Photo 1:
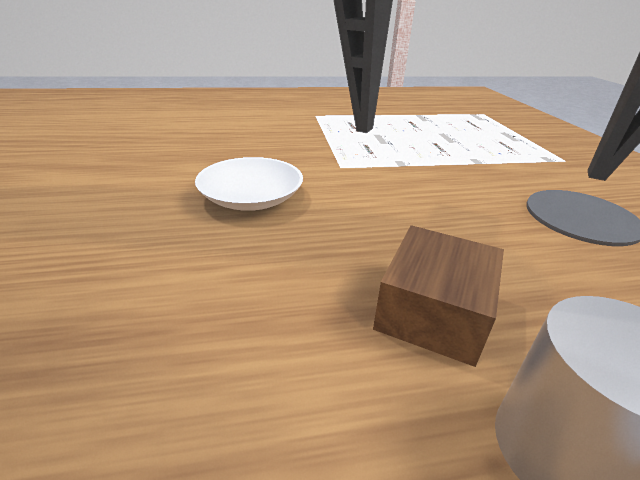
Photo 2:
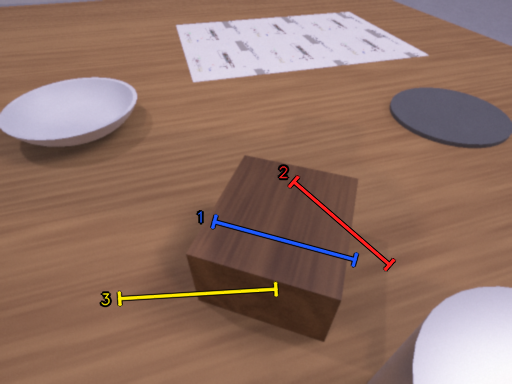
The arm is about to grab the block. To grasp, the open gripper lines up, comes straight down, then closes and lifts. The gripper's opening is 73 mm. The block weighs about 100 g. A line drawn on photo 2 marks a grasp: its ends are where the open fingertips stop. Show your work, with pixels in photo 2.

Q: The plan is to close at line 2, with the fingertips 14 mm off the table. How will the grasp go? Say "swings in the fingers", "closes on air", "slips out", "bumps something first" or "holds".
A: Open fingertips: [293, 181] and [389, 264]
Way in: clear.
The fingers overlap it by 25 mm from their tips.
They meet a corner or a slope.
That's too steep for friction to hold.
Answer: slips out
